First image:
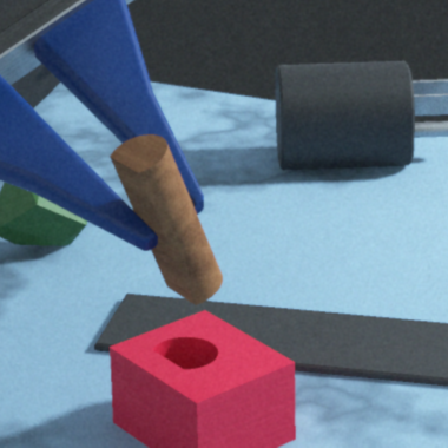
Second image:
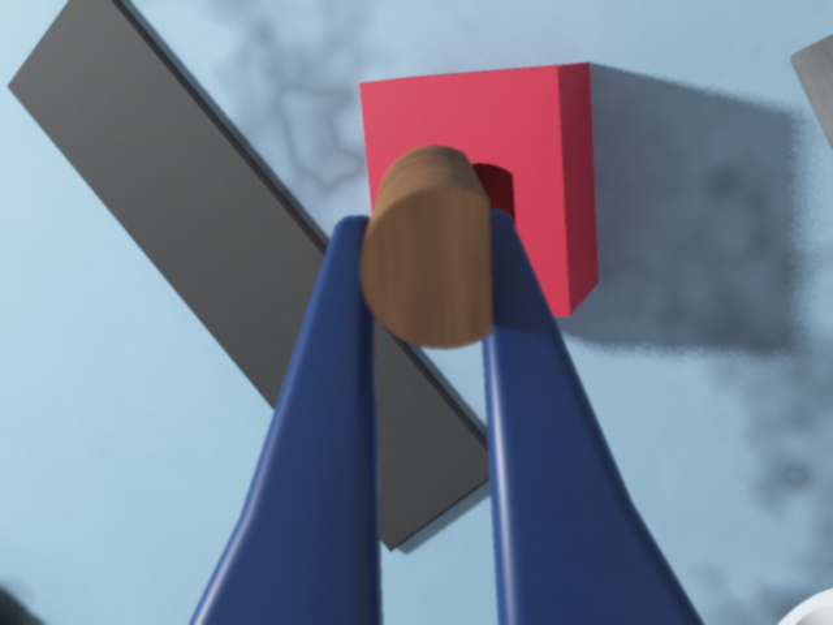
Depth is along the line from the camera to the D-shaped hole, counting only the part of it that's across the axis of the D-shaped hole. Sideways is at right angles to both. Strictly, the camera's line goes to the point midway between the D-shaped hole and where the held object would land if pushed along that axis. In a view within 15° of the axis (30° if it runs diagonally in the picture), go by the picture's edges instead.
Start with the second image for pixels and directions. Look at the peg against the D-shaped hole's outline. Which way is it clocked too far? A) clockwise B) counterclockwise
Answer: A

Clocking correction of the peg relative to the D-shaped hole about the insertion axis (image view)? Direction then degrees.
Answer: CCW 2 deg

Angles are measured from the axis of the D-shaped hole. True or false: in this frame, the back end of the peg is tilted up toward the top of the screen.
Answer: False

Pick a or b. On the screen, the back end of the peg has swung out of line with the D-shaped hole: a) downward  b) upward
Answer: a

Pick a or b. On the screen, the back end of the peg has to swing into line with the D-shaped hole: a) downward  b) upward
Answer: b

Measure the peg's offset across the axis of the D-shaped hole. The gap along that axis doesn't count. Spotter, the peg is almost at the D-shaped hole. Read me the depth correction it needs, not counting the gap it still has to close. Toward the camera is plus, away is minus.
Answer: -2.9 mm

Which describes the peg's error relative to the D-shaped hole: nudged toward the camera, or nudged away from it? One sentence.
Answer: It's nudged toward the camera.

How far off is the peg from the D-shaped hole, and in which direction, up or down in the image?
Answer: 4.7 mm up

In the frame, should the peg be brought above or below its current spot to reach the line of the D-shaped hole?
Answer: Below

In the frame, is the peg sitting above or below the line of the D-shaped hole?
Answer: Above

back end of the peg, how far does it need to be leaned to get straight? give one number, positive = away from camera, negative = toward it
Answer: +19°

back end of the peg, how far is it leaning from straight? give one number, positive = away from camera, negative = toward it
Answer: -19°

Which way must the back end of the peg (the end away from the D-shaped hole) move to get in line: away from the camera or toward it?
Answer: Away from the camera
